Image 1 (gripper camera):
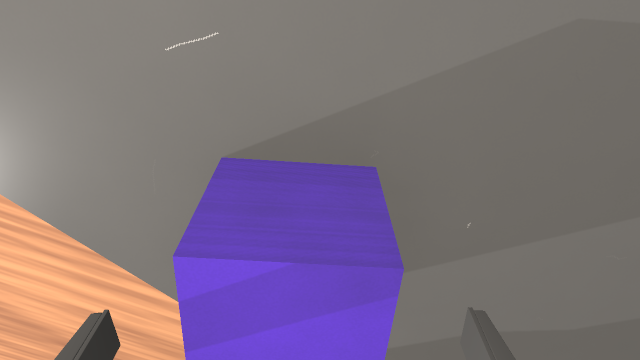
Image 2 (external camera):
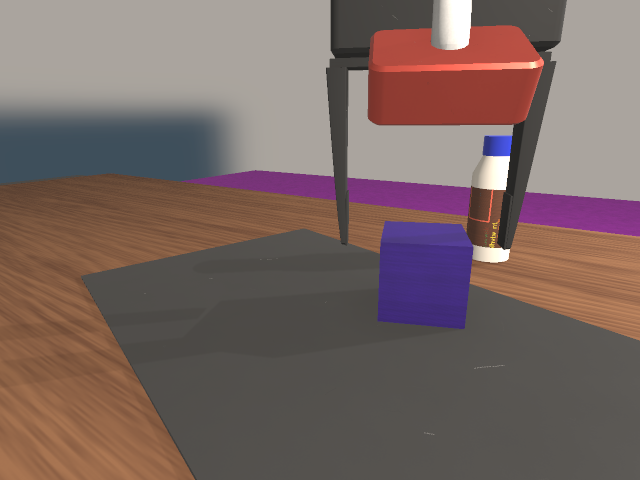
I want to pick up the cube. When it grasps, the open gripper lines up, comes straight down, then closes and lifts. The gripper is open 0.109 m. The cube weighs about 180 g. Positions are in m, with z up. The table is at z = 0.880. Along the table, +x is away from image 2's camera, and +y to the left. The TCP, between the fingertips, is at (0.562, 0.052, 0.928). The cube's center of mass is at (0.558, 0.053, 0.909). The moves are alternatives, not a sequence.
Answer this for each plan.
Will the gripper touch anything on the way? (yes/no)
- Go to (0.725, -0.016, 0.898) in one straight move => yes
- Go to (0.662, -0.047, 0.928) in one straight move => no
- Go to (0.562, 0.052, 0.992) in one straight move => no
